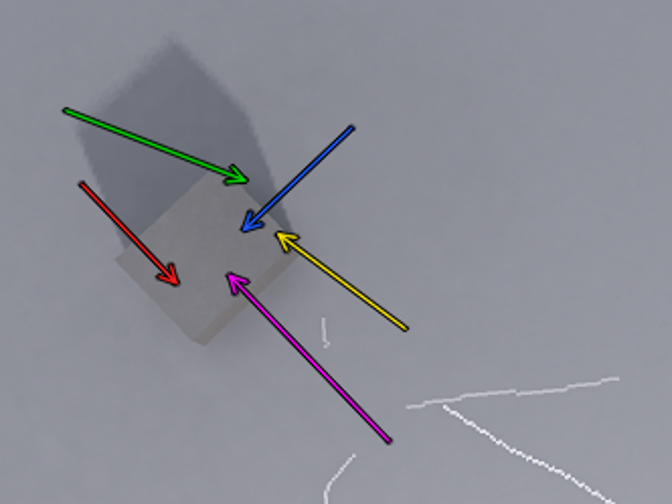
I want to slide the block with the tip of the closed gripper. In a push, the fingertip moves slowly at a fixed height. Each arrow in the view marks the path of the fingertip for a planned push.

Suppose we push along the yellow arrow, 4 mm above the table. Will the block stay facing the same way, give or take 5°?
No

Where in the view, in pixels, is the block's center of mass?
[211, 256]

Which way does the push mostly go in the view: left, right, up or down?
left

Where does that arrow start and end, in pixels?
From [405, 328] to [278, 234]
